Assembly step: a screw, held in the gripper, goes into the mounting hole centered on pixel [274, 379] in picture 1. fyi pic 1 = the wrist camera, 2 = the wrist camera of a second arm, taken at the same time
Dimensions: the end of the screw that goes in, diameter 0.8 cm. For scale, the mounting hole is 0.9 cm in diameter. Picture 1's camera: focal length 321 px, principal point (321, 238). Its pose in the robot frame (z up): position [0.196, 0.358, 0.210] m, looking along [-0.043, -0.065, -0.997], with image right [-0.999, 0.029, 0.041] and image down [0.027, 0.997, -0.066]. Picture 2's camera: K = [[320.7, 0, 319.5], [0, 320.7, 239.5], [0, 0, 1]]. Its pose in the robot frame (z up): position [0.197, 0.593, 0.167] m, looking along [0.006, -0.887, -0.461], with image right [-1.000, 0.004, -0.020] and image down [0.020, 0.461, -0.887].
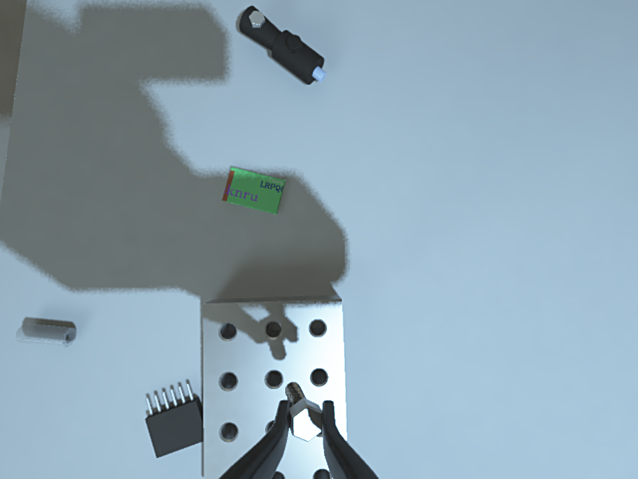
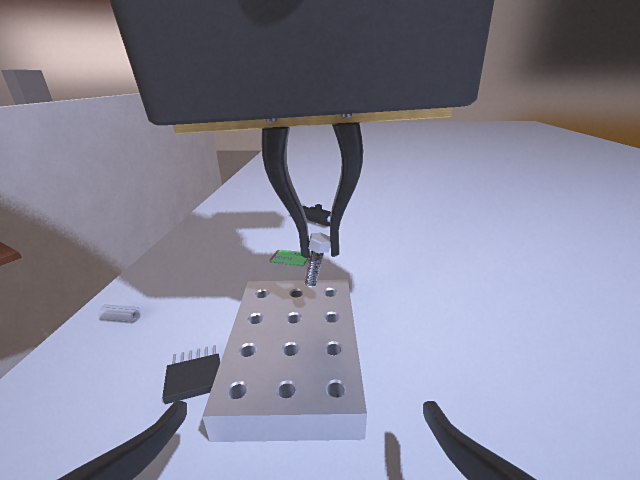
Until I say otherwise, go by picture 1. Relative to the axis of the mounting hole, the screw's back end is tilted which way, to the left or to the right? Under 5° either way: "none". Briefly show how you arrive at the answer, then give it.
Tip at (292, 389)
30 mm back along its center line: (305, 418)
If it were straight, that would be at (288, 419)
The difference has a component of 16.1 px to the right
At about 2.48 px/mm, that's 16.1 / 2.48 = 6.5 mm
Its back end leans asin(6.5 / 30) = 13° that way, so its tip points to the left
Answer: Right
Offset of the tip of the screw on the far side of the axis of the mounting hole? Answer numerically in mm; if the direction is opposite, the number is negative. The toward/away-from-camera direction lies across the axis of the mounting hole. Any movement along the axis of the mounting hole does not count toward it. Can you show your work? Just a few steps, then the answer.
Picture 1: tip at (292, 389), mounting hole at (274, 379)
Picture 2: tip at (310, 283), mounting hole at (293, 317)
Let g be the gap along the axis, d the offset away from picture 1's camera, and s the offset to the right in picture 1
s ≈ 10.6 mm
In picture 1 it looks 2.1 mm out along the axis: 0.35 g + 0.93 d - 0.07 s = 2.1
In picture 2 it looks 20.4 mm out along the axis: 0.76 g - 0.61 d - 0.22 s = 20.4
Solving: g = 24.9 mm, d = -6.3 mm
Answer: -6.3
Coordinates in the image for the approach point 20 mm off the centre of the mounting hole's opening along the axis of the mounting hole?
(269, 394)
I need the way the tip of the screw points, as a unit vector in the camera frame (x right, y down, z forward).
[-0.26, 0.07, 0.96]
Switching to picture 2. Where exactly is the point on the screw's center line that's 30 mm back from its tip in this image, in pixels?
(319, 244)
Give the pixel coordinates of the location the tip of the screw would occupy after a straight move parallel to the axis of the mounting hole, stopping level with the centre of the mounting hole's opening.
(311, 313)
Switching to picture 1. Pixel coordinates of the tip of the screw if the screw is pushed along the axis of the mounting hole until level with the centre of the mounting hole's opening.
(294, 371)
